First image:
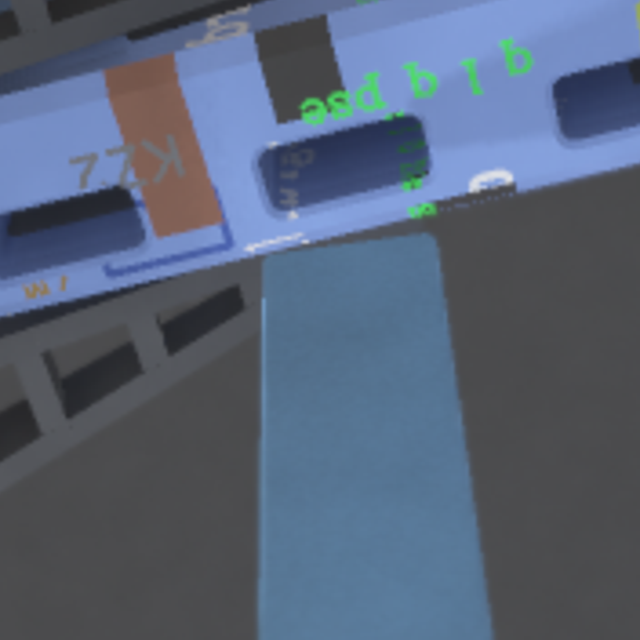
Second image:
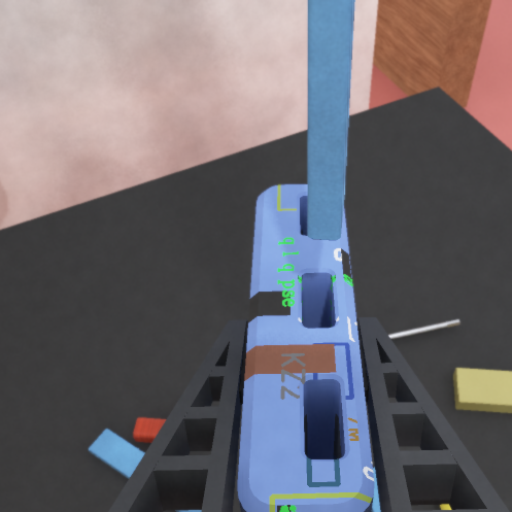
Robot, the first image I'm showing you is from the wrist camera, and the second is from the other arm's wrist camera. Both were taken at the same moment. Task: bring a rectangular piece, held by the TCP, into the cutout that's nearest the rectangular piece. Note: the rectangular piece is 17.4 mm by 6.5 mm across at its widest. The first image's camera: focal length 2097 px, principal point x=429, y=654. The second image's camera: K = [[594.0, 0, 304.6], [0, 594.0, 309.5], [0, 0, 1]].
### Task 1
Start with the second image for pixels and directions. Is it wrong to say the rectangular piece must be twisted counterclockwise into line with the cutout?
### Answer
No
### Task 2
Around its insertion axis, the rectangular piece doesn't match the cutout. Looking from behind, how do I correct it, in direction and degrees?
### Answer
Counter-clockwise by 6.7°
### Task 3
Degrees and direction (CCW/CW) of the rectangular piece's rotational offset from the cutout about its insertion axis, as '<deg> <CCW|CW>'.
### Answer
6.7 CW
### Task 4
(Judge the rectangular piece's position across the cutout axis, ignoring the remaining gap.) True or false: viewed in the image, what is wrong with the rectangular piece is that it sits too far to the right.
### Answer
True
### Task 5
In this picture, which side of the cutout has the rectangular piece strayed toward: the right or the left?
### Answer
It has strayed toward the right.
